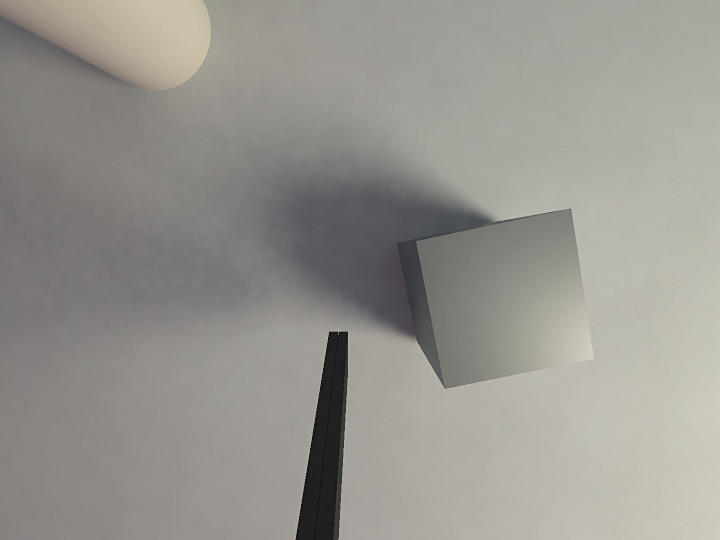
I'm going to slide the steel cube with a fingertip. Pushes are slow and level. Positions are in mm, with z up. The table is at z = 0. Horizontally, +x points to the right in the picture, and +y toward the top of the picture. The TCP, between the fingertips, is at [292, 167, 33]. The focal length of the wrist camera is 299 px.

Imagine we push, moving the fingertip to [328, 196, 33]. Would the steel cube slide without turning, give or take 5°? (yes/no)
no

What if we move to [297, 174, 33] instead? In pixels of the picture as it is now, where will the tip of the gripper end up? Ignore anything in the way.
[352, 331]

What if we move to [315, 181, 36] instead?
[400, 316]

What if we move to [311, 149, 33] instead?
[388, 397]

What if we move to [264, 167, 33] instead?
[262, 351]

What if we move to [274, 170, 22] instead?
[295, 335]

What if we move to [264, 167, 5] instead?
[283, 330]

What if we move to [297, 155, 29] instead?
[352, 377]

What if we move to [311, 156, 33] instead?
[389, 378]
